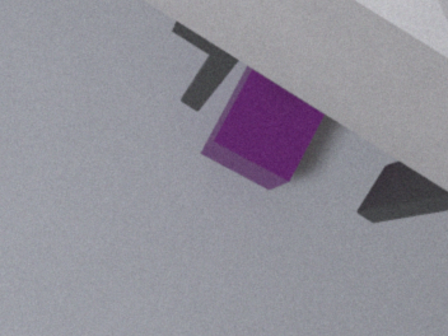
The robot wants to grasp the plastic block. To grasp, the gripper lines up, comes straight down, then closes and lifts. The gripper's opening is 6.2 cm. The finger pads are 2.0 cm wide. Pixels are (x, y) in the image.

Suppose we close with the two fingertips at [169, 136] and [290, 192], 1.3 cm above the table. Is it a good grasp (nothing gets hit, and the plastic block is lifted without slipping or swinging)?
Yes.
